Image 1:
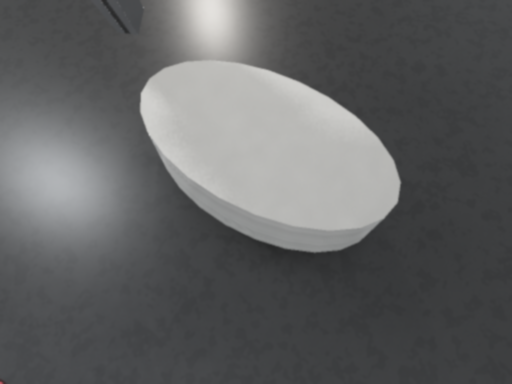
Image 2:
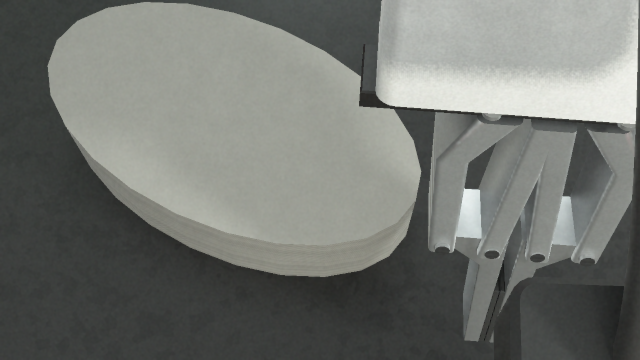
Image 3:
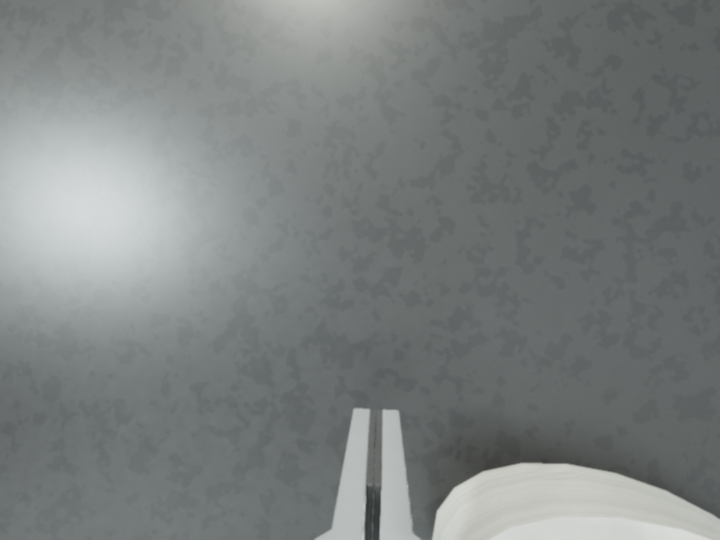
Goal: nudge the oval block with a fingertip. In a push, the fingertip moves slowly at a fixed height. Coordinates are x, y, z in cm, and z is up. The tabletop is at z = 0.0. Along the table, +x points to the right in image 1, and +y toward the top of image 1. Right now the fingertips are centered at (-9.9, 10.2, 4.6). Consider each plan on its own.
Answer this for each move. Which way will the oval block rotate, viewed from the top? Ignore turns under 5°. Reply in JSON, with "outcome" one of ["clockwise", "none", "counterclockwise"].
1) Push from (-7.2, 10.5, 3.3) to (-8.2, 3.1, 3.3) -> {"outcome": "counterclockwise"}
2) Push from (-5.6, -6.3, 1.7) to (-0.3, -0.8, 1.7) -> {"outcome": "counterclockwise"}
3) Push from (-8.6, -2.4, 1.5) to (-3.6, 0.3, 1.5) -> {"outcome": "none"}
